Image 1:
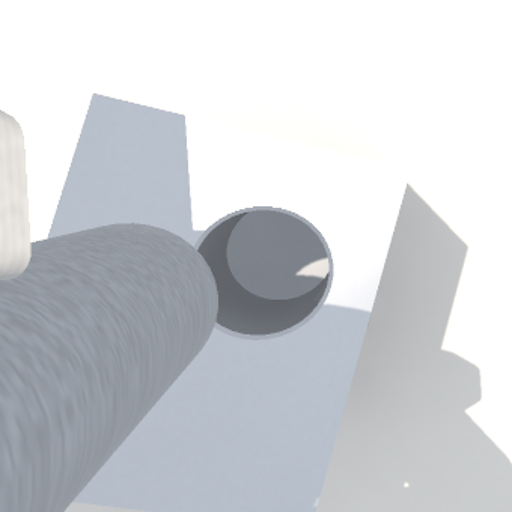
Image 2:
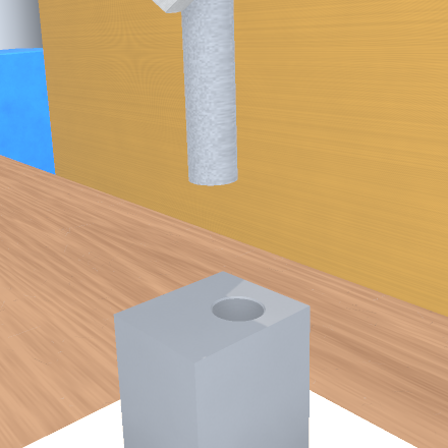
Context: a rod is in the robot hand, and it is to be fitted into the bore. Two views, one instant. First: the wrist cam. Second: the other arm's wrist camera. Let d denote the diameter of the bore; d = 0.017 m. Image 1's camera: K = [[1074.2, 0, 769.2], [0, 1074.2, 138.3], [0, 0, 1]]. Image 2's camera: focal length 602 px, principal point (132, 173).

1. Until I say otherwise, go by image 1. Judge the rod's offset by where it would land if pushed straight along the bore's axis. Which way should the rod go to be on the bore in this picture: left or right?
right

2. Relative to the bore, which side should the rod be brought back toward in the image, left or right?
Right

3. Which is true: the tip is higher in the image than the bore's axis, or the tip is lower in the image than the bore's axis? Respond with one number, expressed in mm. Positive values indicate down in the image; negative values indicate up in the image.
-1

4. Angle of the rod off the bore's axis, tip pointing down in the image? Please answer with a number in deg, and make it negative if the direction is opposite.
0
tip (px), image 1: (125, 306)
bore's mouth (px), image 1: (261, 272)
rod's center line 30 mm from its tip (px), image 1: (38, 358)
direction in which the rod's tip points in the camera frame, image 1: [-0.36, 0.03, 0.93]
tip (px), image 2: (213, 179)
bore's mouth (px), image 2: (237, 308)
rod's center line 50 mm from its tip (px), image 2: (207, 21)
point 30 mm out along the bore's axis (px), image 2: (235, 222)
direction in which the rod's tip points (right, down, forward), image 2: [0.06, 0.97, 0.24]
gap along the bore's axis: 43 mm
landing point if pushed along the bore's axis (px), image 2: (217, 301)
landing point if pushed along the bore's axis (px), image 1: (190, 267)
